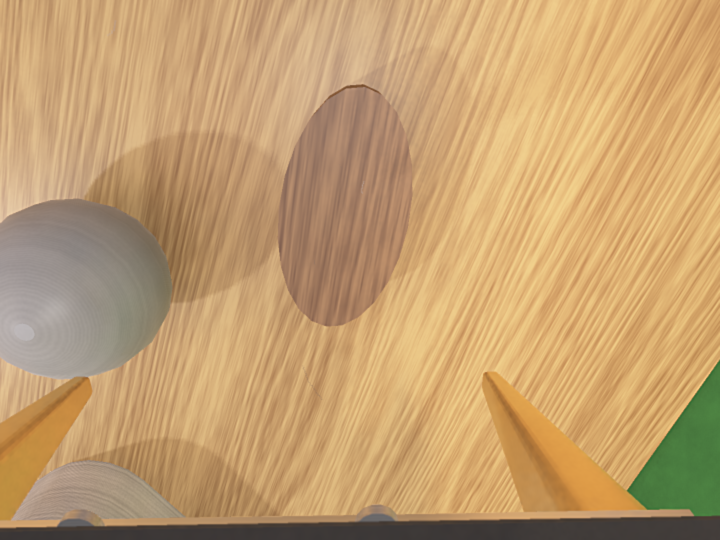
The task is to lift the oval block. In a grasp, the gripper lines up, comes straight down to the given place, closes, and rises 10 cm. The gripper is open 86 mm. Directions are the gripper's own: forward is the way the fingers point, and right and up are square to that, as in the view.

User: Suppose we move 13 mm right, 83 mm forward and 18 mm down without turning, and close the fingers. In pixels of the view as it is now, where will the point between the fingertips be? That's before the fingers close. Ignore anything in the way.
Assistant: (349, 295)

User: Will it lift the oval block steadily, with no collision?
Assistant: No.
